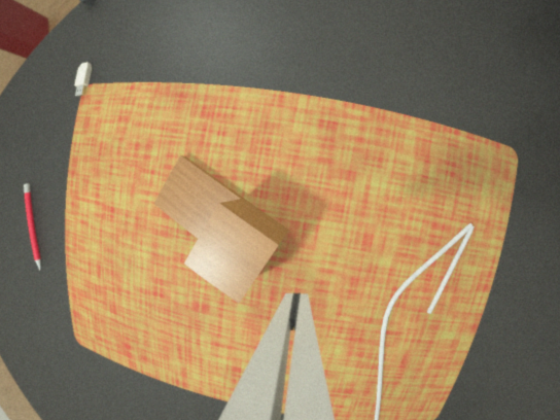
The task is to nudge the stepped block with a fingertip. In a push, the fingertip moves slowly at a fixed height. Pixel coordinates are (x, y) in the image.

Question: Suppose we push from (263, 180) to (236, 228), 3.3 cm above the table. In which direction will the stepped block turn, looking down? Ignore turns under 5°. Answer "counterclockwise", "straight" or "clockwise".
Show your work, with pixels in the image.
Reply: In the image, it goes mostly down.
The center of mass is at (231, 236).
The push's line passes through the center of mass.
Pushing down, through the center of mass, slides it with almost no turn.
Answer: straight
